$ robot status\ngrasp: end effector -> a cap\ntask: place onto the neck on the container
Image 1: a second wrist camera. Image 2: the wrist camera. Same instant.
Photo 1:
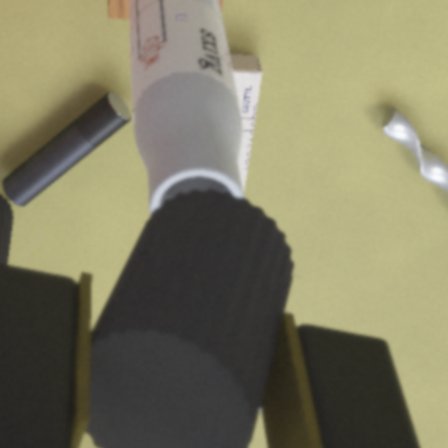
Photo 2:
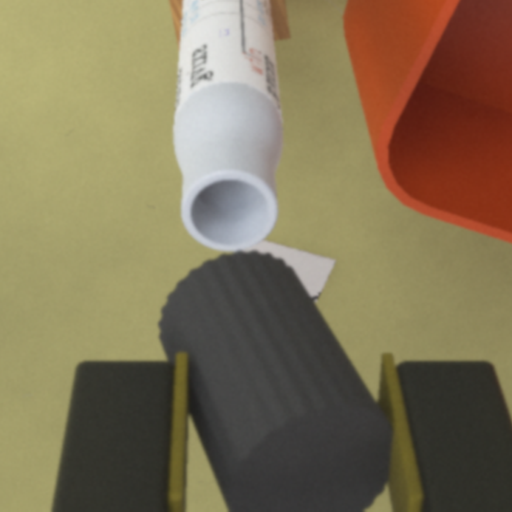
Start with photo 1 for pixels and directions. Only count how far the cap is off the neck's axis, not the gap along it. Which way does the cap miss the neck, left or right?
right

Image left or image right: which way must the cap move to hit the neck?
Image left

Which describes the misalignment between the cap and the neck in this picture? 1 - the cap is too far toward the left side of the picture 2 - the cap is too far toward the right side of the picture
2

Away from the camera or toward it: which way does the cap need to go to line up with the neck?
away

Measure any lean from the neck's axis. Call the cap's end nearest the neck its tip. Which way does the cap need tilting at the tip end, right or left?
Left

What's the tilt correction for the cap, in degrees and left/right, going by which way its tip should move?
17° left

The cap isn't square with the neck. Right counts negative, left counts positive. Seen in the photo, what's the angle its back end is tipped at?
17°

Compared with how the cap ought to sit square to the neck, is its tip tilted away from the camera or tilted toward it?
Away from the camera

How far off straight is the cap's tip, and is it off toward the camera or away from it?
7°, away from the camera

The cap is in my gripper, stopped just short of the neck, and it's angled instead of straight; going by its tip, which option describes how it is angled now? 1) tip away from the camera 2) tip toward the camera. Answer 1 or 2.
1
